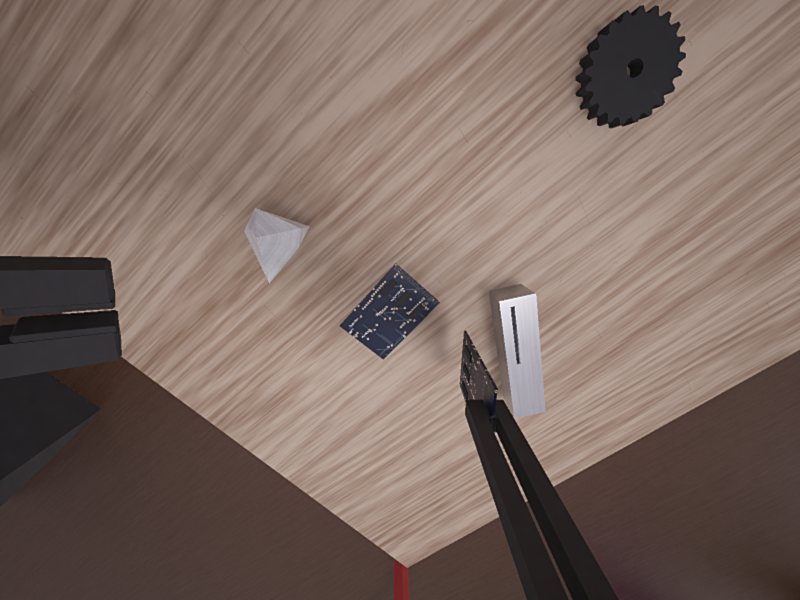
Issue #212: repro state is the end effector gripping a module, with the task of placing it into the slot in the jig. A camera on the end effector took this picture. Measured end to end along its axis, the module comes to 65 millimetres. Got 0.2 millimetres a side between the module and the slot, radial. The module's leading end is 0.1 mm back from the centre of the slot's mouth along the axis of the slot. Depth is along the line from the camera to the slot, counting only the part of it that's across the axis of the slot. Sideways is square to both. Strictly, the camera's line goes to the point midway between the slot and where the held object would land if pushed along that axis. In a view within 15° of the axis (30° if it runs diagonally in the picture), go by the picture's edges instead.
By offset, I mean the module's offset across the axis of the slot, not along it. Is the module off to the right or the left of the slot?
It's off to the left.
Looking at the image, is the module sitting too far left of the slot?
Yes
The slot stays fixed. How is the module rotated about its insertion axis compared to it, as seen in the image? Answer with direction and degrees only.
clockwise 13 degrees
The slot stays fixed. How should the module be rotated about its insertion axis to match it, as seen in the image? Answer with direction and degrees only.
counterclockwise 13 degrees
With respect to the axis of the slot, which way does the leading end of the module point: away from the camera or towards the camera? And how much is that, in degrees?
0 degrees
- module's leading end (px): (462, 358)
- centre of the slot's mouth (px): (515, 336)
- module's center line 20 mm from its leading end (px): (469, 374)
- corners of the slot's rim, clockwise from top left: (511, 307), (513, 306), (520, 363), (517, 363)
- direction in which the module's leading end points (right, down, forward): [-0.01, -0.33, 0.94]
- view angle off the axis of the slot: 34 degrees
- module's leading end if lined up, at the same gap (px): (515, 336)
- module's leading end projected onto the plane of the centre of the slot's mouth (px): (462, 358)
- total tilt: 0 degrees
